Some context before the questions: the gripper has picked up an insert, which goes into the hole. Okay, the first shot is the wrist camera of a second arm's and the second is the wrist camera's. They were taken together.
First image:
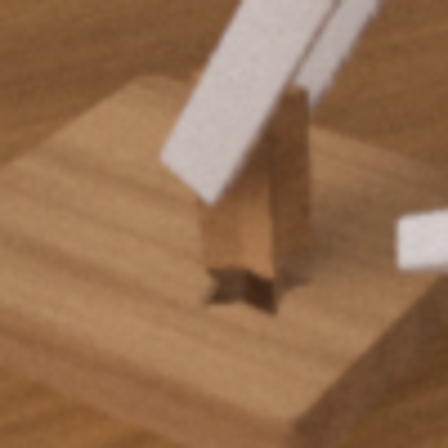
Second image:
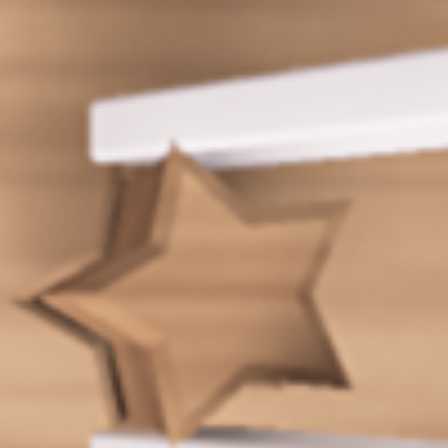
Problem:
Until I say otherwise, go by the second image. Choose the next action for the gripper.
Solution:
It's lined up and straight, so push it straight in.
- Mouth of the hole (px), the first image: [253, 279]
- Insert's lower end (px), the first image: [252, 252]
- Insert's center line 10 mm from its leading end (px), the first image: [249, 206]
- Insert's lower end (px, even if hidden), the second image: [169, 297]
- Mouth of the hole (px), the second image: [161, 299]
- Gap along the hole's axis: 5.9 mm
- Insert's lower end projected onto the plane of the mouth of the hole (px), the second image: [162, 298]
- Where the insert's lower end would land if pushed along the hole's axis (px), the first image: [254, 278]
